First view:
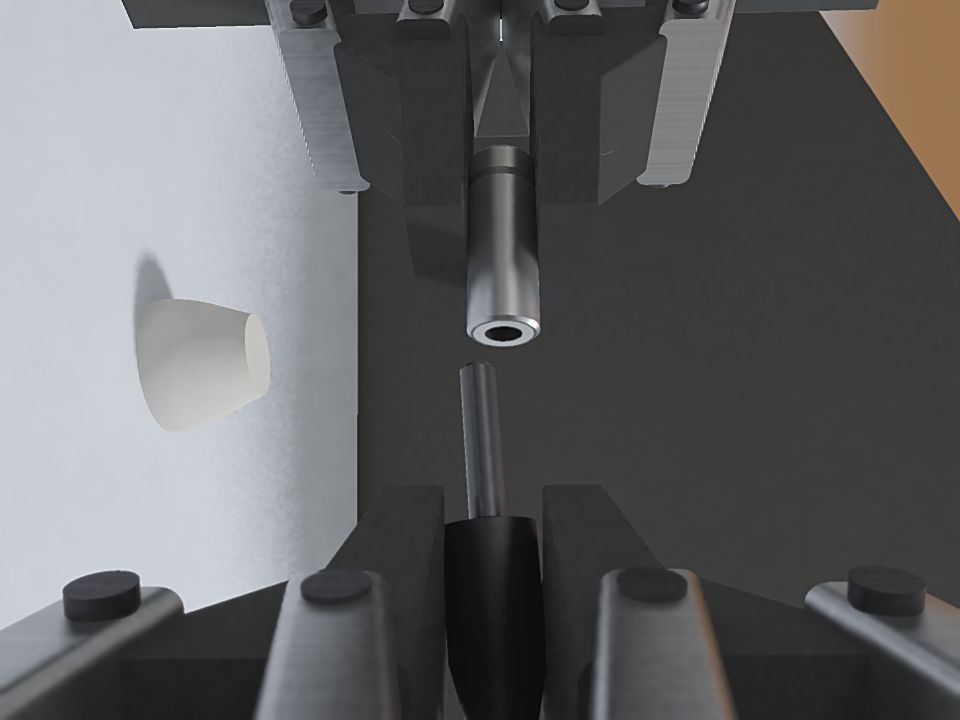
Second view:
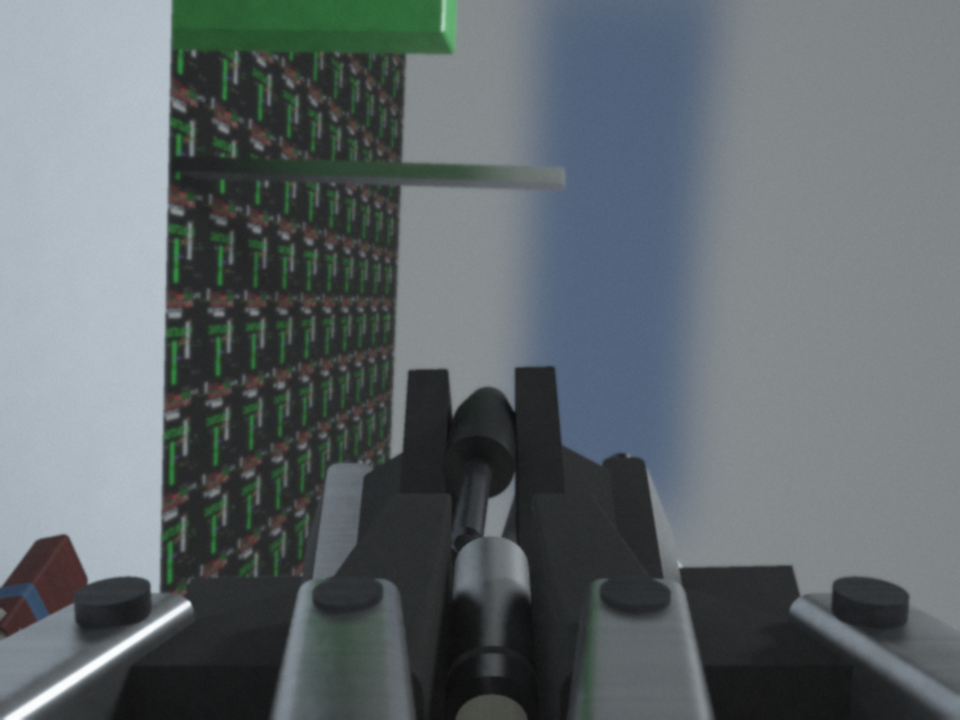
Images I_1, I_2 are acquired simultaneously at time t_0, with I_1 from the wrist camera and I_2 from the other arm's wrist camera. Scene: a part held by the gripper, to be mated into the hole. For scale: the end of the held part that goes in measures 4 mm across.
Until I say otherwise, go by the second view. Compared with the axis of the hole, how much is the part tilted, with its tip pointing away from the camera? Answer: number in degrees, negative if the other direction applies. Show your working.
Tip at (465, 544)
30 mm back along its center line: (484, 429)
If it were straight, that would be at (471, 437)
The difference has a component of 9.0 px toward the camera
At about 5.99 px/mm, that's 9.0 / 5.99 = 1.5 mm
Its tail end leans asin(1.5 / 30) = 3° that way, so its tip points away from the camera
So: 3
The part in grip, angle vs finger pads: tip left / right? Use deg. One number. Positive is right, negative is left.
-4
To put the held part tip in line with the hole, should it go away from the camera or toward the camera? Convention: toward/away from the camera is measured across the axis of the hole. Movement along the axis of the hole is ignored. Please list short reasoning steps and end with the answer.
The second view: tip at (465, 544), hole at (491, 566)
The first view: tip at (477, 365), hole at (503, 333)
Let g be the gap along the axis, d the offset away from the second view's camera, and s the offset to the right in the second view
s ≈ -3.1 mm
In the second view it looks 2.6 mm out along the axis: 0.55 g - 0.83 d - 0.02 s = 2.6
In the first view it looks 3.5 mm out along the axis: 0.91 g - 0.41 d - 0.02 s = 3.5
Solving: g = 3.4 mm, d = -0.8 mm
So: away
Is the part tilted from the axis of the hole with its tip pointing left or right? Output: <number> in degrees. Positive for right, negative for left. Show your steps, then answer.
Tip at (465, 544)
30 mm back along its center line: (484, 429)
If it were straight, that would be at (471, 437)
The difference has a component of 12.7 px right
At about 6.55 px/mm, that's 12.7 / 6.55 = 1.9 mm
Its tail end leans asin(1.9 / 30) = 4° that way, so its tip points left
So: -4
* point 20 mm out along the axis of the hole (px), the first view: (505, 507)
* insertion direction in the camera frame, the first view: [-0.01, -0.92, 0.39]
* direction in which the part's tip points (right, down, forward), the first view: [-0.07, -0.94, 0.34]
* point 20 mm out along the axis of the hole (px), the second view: (491, 483)
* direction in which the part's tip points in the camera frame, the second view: [-0.07, 0.37, -0.93]
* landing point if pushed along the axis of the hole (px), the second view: (464, 560)
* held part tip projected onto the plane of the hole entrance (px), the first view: (477, 336)
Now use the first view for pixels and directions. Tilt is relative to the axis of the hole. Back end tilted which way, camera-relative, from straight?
Away from the camera.
